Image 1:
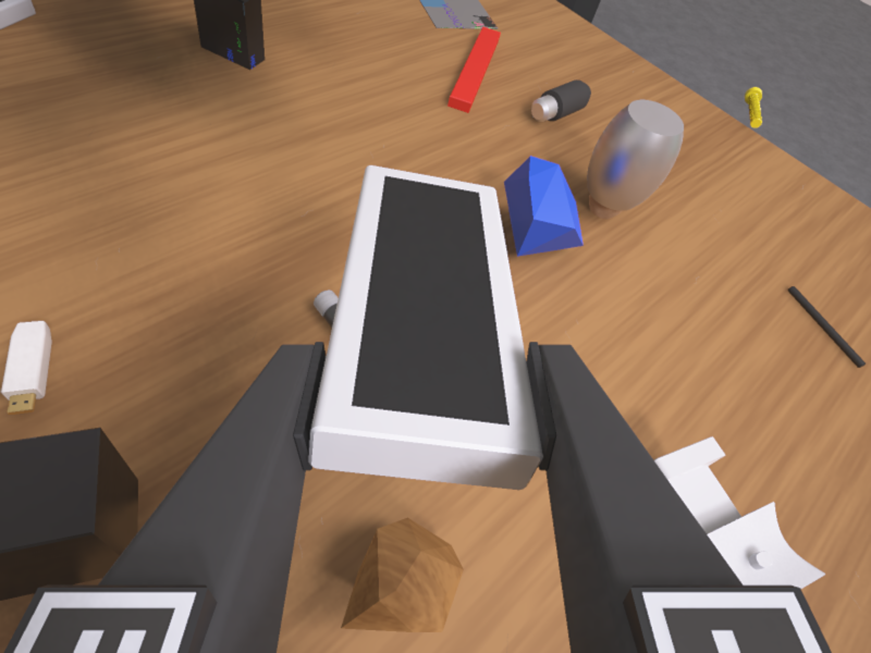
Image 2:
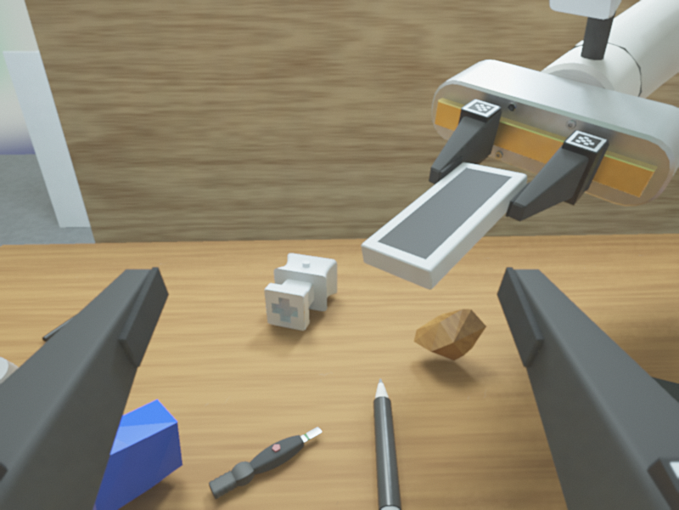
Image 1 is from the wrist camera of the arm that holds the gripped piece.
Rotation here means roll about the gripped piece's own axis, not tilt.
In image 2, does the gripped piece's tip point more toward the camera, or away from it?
toward

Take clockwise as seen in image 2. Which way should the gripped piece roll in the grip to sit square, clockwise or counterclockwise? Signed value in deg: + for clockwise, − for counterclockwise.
11

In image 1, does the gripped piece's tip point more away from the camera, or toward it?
away
